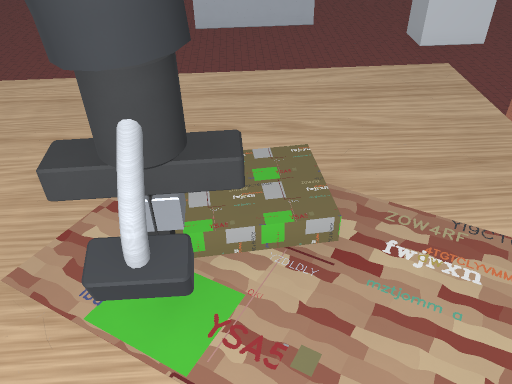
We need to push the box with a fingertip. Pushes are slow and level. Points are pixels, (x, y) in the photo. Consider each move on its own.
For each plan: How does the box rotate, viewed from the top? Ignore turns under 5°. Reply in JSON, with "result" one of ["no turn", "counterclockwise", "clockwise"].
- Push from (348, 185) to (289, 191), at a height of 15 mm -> {"result": "no turn"}
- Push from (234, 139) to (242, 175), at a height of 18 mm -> {"result": "no turn"}
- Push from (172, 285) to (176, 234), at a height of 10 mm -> {"result": "clockwise"}
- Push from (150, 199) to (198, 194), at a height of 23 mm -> {"result": "no turn"}
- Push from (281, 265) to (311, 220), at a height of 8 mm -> {"result": "counterclockwise"}
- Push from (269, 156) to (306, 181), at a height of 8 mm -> {"result": "clockwise"}
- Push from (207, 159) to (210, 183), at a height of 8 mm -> {"result": "counterclockwise"}
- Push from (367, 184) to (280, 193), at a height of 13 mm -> {"result": "no turn"}
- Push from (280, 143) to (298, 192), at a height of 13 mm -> {"result": "clockwise"}
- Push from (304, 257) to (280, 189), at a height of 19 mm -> {"result": "counterclockwise"}
